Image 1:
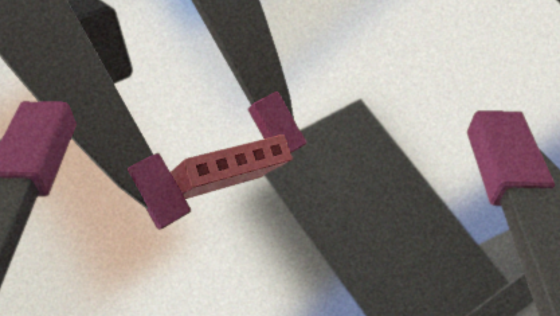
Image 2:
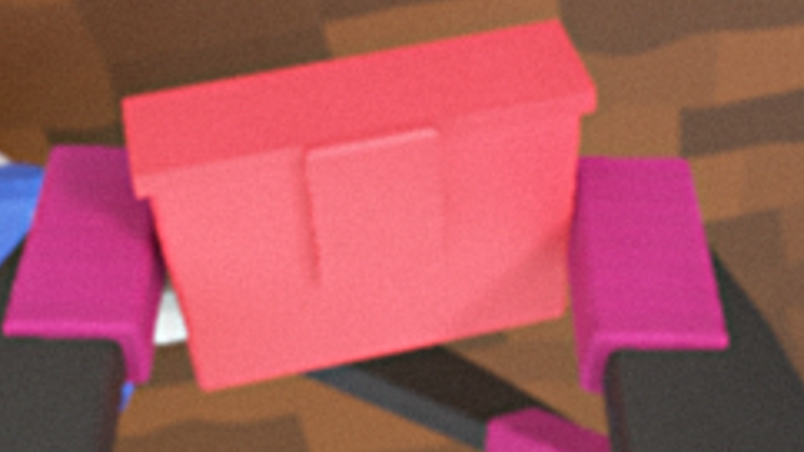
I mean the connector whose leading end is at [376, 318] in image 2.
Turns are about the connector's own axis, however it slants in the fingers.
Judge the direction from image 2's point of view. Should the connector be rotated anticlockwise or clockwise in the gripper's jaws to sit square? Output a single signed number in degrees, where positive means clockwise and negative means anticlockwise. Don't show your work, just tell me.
+13

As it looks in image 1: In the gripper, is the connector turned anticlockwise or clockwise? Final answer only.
clockwise
